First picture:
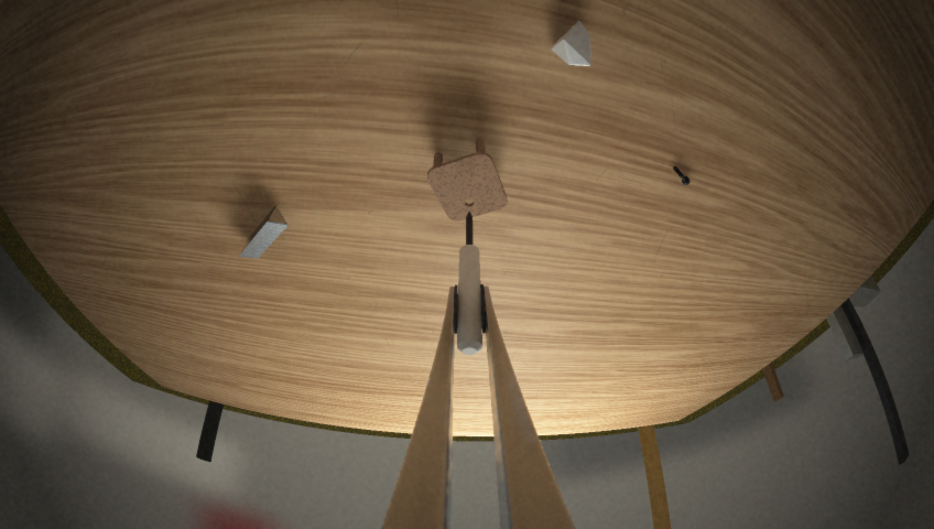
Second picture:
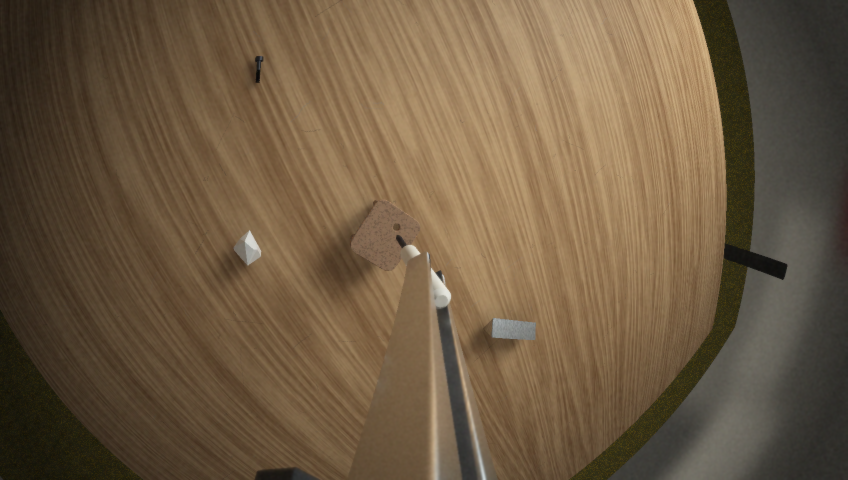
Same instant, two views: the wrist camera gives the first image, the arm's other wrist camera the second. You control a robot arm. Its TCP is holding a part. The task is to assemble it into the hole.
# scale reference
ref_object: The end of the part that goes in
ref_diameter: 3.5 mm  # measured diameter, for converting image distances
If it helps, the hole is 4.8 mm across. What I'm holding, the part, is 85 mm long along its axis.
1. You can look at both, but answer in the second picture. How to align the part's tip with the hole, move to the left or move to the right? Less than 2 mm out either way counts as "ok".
right
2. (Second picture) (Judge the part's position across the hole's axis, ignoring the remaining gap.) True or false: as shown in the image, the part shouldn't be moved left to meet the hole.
True
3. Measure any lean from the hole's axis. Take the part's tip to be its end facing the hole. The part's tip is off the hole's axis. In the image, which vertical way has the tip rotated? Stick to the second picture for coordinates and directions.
Up
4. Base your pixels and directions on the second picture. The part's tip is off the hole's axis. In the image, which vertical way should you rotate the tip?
Down
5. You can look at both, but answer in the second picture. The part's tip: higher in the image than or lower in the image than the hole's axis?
lower
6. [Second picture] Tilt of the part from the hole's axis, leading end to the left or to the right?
right
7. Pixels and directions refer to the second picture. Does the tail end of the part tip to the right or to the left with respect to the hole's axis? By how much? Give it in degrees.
4 degrees left
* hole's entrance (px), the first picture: [469, 202]
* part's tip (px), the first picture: [469, 211]
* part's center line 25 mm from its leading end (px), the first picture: [469, 242]
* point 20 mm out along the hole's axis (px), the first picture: [470, 227]
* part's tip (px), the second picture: [397, 235]
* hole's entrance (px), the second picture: [396, 227]
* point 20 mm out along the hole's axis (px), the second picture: [405, 234]
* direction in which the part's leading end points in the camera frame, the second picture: [-0.27, -0.31, 0.91]
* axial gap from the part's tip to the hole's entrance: 12 mm
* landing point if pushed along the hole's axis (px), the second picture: [392, 231]
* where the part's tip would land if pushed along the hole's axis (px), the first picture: [468, 197]
